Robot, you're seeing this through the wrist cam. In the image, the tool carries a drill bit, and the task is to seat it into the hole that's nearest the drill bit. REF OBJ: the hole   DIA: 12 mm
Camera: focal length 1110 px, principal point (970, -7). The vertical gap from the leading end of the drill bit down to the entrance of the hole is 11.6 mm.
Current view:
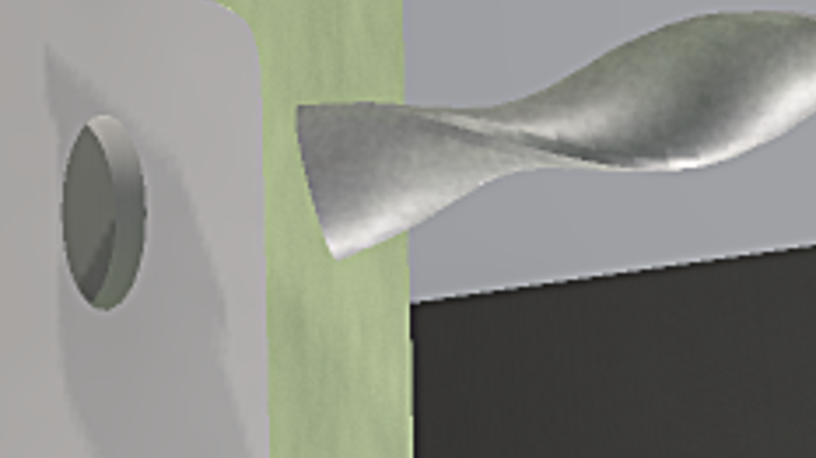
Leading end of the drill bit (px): (318, 183)
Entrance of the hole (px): (107, 211)
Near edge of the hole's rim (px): (61, 216)
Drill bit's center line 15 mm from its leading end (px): (557, 125)
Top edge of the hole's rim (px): (105, 115)
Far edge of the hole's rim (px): (146, 207)
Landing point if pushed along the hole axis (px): (107, 207)
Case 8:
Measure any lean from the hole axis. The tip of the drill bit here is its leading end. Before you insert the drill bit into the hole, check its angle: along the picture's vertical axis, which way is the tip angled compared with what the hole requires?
Down
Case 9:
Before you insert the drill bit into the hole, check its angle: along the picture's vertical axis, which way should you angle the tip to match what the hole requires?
Up
